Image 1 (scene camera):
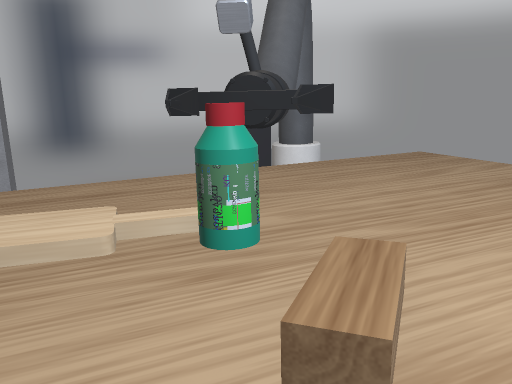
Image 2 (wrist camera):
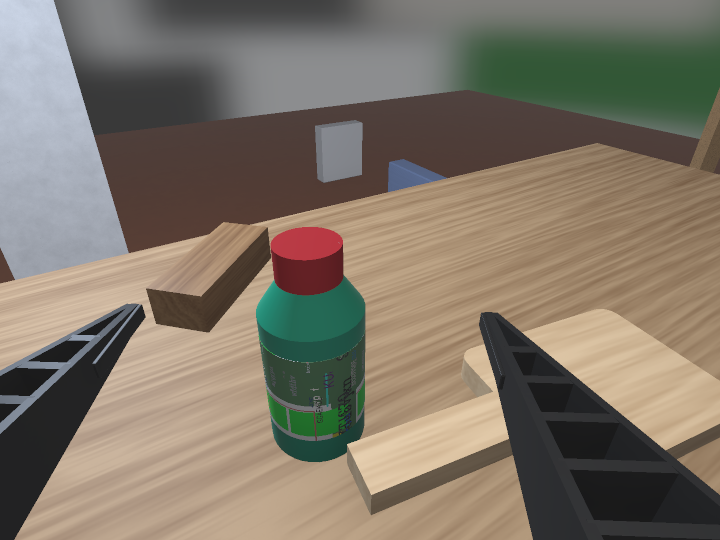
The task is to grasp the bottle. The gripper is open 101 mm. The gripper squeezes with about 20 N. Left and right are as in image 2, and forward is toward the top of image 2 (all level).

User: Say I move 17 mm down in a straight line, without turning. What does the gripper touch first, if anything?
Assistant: Nothing
